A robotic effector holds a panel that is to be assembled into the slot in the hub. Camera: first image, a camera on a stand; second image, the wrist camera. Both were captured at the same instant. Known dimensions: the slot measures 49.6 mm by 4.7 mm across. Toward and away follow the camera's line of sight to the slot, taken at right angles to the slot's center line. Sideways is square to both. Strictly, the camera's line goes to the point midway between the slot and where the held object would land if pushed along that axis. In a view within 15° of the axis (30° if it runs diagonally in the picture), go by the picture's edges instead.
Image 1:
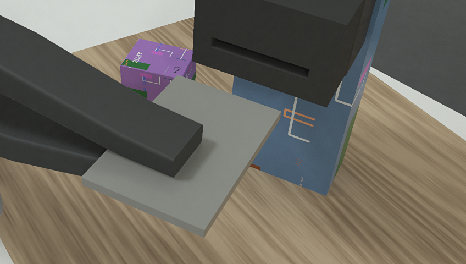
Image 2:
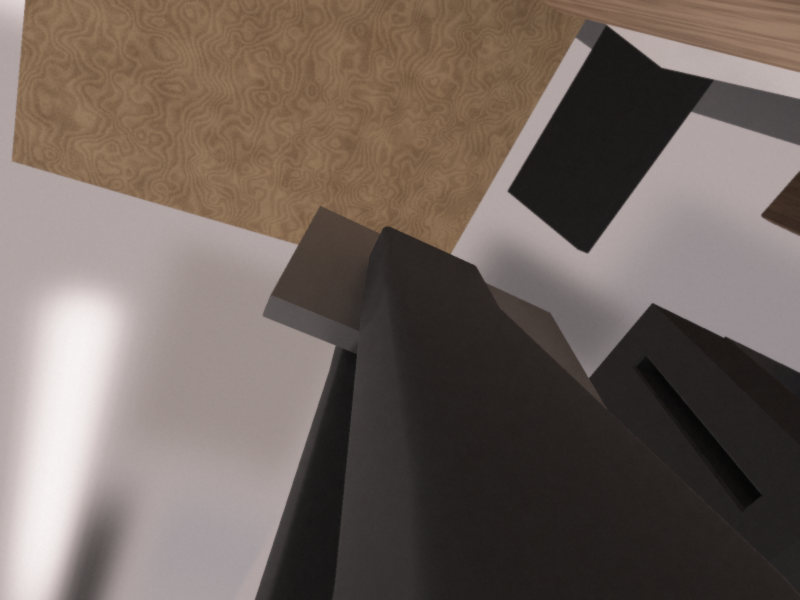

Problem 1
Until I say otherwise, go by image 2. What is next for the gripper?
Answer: It's lined up and straight, so push it straight in.
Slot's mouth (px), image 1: [258, 57]
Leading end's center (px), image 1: [227, 96]
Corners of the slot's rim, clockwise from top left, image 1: [212, 38], [308, 70], [307, 78], [211, 46]
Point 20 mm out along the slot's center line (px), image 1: [241, 79]
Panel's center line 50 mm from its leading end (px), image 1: [170, 169]
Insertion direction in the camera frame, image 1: [0.42, -0.58, 0.70]
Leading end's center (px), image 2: [575, 370]
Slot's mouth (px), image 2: [684, 417]
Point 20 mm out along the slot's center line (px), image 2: [621, 390]
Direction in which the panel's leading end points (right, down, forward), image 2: [0.90, 0.39, 0.21]
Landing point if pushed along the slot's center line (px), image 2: [684, 417]
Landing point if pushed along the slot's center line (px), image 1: [258, 57]

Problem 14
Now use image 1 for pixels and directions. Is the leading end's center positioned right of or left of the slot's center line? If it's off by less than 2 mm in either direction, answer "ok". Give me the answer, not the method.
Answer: ok

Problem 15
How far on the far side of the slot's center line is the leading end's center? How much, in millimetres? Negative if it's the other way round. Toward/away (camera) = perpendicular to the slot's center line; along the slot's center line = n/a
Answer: 0.1
